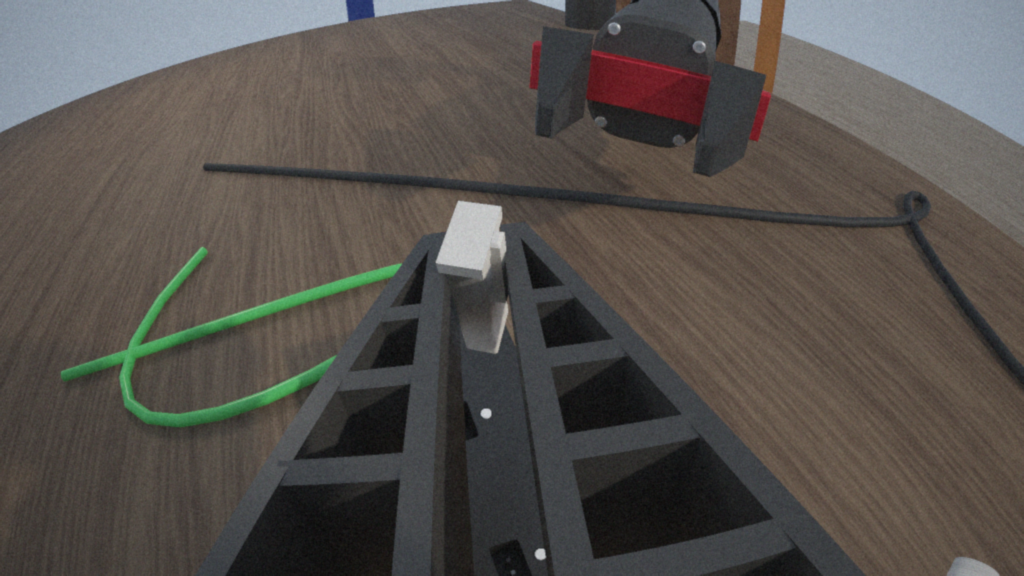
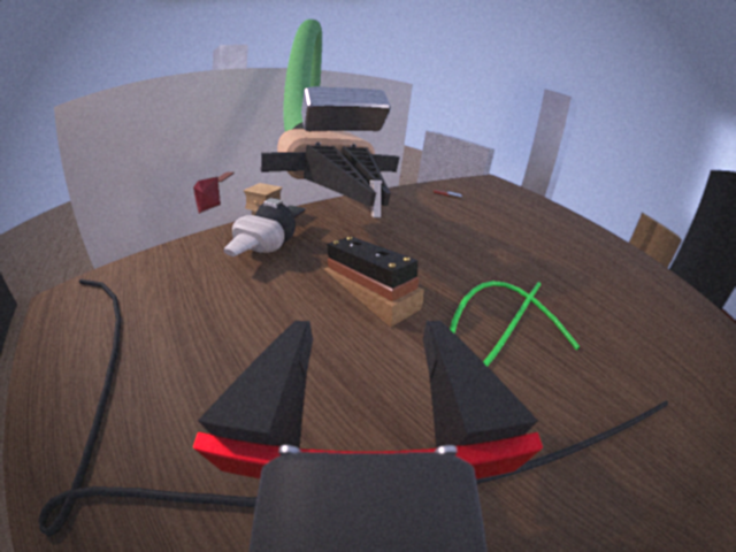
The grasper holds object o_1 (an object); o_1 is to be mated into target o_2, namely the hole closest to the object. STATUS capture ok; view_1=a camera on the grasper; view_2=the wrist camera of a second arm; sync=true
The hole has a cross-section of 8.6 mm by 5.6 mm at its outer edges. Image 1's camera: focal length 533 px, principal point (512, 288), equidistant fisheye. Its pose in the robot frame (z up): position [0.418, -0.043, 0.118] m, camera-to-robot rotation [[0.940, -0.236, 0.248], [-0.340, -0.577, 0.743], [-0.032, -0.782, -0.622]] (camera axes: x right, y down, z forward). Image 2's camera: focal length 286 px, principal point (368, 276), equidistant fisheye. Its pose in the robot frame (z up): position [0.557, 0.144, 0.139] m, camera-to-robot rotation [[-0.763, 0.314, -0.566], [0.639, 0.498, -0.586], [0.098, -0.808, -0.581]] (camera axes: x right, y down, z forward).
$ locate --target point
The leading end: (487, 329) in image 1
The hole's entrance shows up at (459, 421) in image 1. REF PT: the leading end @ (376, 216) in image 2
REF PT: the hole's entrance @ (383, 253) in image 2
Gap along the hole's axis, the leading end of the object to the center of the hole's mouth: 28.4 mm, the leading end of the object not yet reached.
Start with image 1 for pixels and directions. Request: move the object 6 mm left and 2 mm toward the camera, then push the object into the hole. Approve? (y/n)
No. Swing the object's back end 6° right and 8° away from the camera, pivoting on its leading end. Turn it 32° counterclockwise, as seen from its back end. Then make that move, and push it straight in.
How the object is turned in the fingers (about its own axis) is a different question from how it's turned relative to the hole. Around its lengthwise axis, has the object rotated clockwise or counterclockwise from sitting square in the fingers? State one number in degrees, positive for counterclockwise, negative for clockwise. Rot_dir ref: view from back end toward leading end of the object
-19
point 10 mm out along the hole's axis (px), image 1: (457, 398)
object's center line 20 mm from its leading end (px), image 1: (473, 255)
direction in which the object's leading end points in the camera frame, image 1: [0.05, 0.53, 0.85]
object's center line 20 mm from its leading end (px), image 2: (376, 187)
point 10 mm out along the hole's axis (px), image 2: (382, 240)
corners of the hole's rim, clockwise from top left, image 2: (376, 252), (381, 250), (390, 253), (384, 256)
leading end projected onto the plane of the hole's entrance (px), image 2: (377, 255)
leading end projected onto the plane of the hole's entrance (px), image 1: (487, 410)
